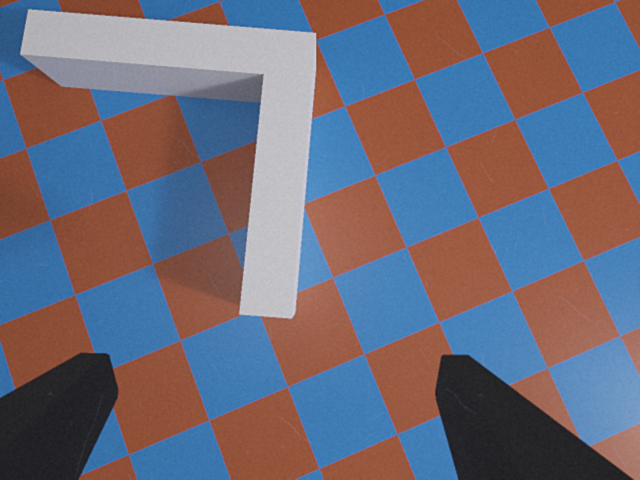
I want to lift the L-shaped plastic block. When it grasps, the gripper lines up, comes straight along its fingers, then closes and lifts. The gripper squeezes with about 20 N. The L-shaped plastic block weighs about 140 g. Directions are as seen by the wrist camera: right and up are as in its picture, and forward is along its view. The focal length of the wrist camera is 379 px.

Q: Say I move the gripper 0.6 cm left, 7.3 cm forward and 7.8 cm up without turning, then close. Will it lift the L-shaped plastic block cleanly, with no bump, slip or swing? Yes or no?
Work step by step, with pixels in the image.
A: Open fingertips: [186, 147] and [374, 149]
Their height above the table: 2.7 cm
Way in: clear.
The fingers overlap it by 0.7 cm from their tips.
Width at the pads: 2.3 cm
Once gripped, the pads press on it about 5° from head-on.
Weight: about 140 g
Center of mass: [224, 121]
The pads can hold that.
Answer: Yes
